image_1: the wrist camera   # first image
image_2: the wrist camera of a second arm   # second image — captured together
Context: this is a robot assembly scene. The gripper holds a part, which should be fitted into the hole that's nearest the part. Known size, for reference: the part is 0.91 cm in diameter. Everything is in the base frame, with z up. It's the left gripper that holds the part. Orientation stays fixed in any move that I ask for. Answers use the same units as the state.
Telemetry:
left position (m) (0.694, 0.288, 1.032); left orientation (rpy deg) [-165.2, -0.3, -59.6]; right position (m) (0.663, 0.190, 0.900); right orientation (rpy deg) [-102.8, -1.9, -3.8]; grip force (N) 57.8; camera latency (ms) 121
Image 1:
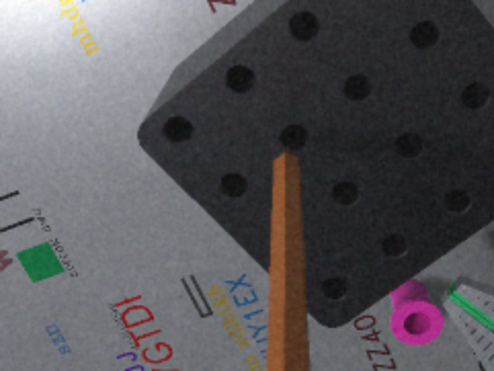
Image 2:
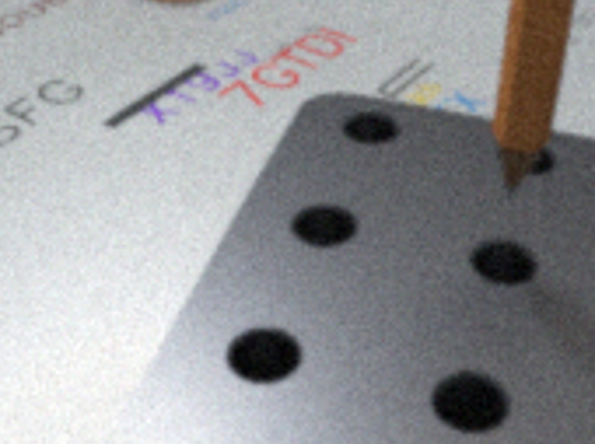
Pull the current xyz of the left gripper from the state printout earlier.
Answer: (0.694, 0.288, 1.032)
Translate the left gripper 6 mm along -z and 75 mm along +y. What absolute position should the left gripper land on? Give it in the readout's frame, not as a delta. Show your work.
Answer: Now at (0.694, 0.288, 1.032)
Move by (0.000, 0.075, -0.006)
x: 0.694 + 0.000 = 0.694
y: 0.288 + 0.075 = 0.363
z: 1.032 - 0.006 = 1.026
Final answer: (0.694, 0.363, 1.026)
